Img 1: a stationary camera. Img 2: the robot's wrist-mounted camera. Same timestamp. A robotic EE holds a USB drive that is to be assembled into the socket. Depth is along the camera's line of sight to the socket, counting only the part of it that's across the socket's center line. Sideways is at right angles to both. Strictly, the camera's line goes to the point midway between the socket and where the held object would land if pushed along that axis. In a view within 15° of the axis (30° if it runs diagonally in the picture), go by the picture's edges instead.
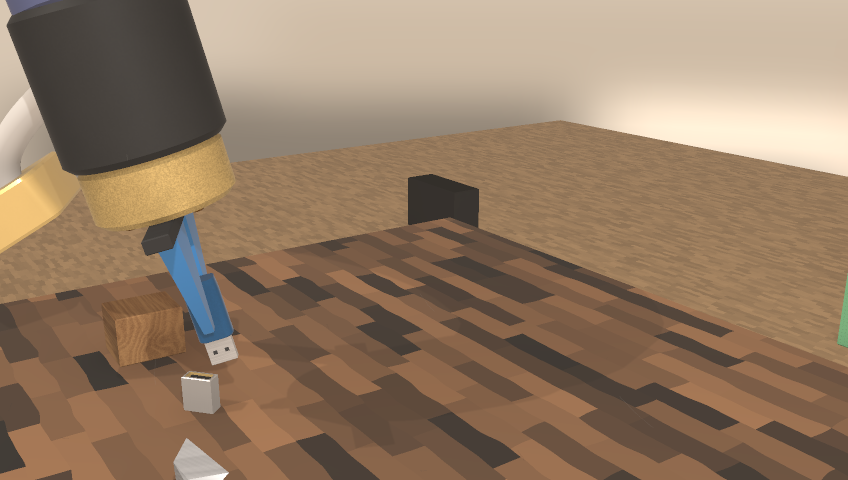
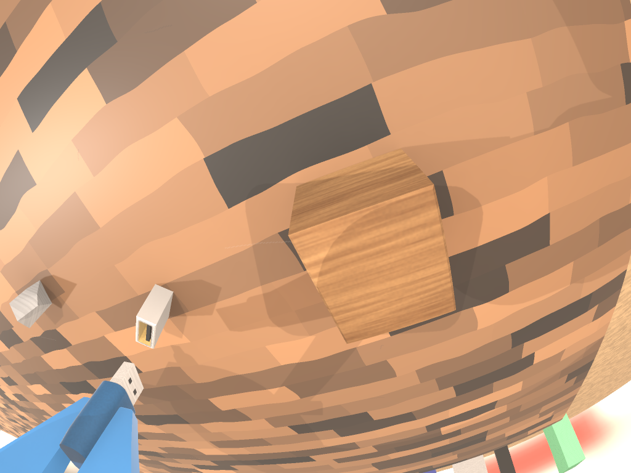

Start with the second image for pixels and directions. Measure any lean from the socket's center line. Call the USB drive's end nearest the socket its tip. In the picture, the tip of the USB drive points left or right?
right
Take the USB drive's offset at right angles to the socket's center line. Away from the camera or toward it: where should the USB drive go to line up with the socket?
Toward it
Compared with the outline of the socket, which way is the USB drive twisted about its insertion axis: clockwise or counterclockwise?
It's twisted counterclockwise.
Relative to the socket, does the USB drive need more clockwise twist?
Yes.
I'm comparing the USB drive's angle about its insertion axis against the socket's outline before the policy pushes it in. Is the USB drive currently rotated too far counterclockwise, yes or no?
Yes.
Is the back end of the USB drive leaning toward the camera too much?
Yes
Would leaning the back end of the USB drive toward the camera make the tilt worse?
Yes
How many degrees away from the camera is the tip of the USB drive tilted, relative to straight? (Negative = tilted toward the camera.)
12°
